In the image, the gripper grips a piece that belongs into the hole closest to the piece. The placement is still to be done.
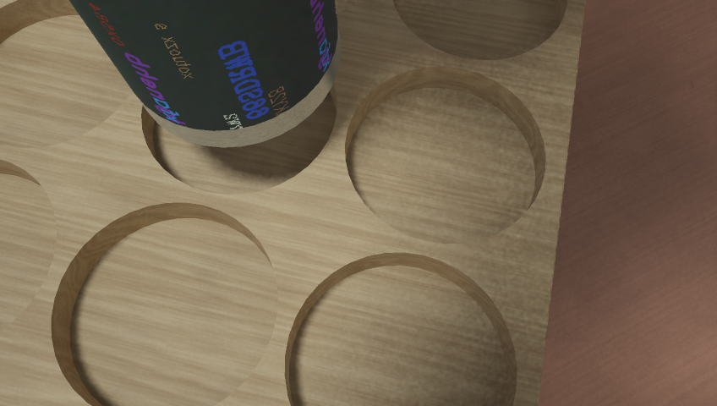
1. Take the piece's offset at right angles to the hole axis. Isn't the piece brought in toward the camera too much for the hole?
No

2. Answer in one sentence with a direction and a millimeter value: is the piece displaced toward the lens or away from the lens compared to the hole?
It is displaced 2 mm away from the lens.

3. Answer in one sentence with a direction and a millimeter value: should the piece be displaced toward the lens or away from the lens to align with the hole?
It should be displaced 2 mm toward the lens.

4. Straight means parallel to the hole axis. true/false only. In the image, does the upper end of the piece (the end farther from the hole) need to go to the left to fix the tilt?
false

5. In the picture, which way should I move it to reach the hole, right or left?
left

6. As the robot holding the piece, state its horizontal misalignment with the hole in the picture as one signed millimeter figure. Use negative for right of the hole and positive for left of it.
-3 mm

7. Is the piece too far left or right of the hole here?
right
